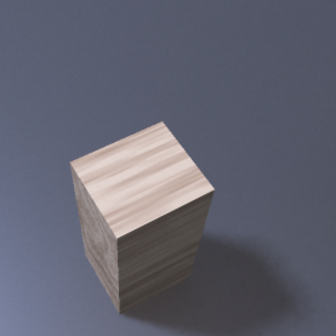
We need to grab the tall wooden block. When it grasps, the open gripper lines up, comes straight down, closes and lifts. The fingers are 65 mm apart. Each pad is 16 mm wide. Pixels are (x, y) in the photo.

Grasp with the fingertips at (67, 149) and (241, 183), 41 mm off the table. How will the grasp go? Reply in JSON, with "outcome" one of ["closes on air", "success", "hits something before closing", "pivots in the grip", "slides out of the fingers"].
{"outcome": "slides out of the fingers"}
